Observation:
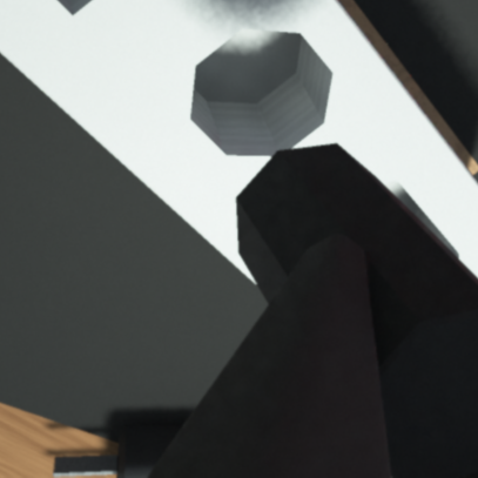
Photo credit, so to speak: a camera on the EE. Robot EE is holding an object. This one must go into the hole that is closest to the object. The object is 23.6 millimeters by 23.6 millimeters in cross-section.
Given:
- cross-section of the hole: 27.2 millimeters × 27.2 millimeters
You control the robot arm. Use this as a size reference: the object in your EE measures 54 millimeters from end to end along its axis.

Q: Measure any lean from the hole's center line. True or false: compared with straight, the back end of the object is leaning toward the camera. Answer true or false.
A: true
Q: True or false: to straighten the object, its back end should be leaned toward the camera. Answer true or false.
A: false
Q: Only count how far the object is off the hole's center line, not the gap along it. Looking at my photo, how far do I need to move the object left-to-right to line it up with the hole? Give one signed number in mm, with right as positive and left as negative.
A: +1.5 mm
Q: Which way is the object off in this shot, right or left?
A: It's off to the left.
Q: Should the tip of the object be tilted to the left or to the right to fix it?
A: The tip should be tilted to the right.
